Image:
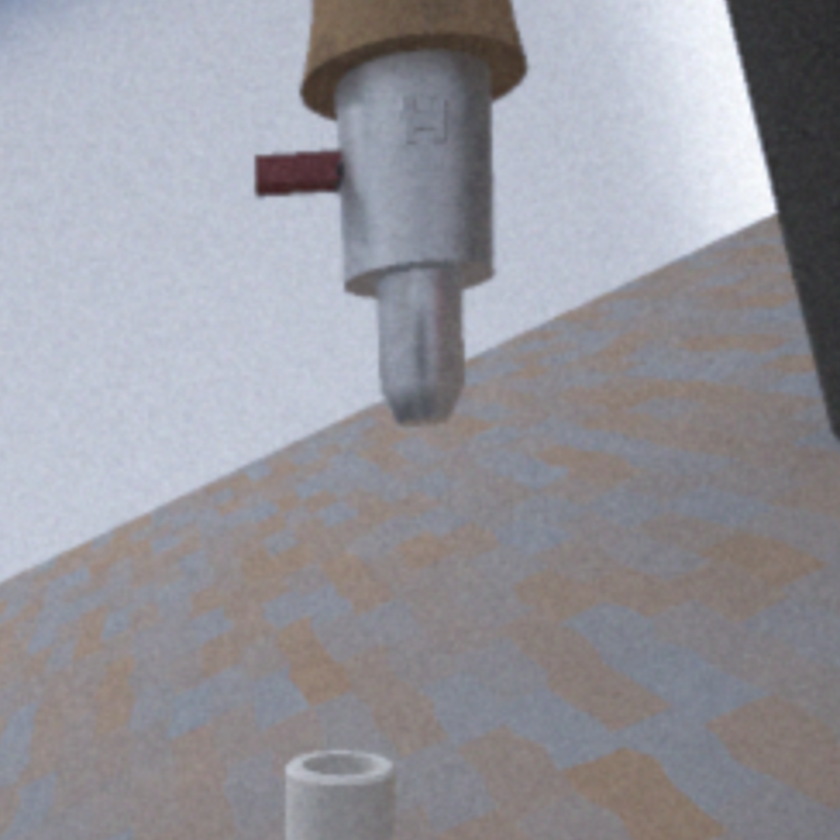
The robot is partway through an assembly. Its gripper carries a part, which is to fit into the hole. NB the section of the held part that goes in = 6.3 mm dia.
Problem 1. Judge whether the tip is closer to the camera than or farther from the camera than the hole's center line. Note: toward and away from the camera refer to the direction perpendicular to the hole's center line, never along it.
Closer
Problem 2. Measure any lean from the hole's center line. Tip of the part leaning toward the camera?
Yes
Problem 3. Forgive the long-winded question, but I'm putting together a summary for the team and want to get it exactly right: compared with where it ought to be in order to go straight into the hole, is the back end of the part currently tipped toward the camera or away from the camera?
Away
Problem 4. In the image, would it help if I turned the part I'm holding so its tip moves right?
No
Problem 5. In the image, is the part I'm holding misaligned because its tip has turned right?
Yes
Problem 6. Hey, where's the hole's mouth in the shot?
[340, 764]
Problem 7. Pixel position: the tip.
[423, 422]
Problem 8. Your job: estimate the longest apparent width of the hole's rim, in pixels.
78 px
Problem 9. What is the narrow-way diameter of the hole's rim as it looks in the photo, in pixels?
21 px
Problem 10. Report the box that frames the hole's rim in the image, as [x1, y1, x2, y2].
[302, 754, 379, 775]
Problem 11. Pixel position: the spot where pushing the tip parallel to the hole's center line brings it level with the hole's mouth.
[413, 773]
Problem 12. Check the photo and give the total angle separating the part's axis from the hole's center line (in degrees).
9.1°
